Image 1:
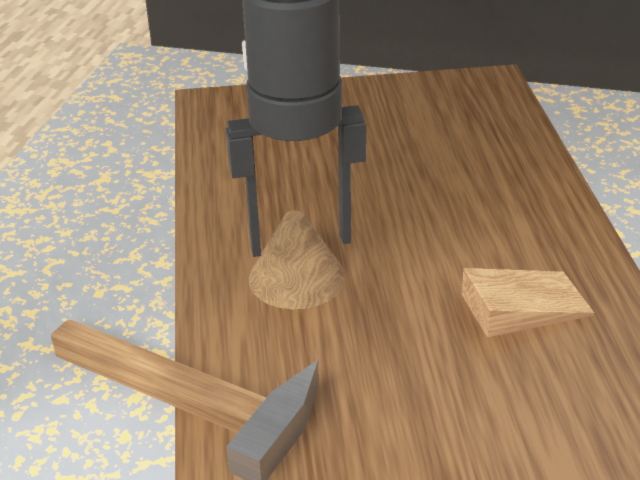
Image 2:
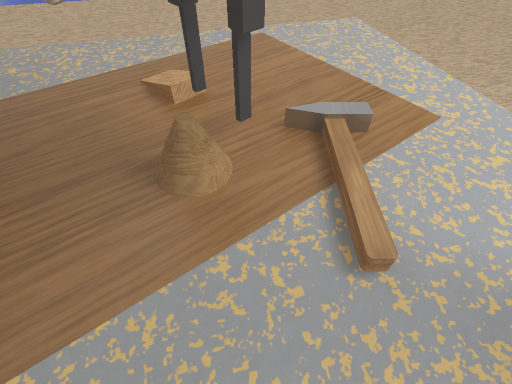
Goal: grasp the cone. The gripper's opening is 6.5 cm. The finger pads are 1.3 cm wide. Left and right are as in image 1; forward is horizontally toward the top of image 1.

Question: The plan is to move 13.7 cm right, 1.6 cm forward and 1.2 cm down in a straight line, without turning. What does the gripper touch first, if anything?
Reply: Nothing
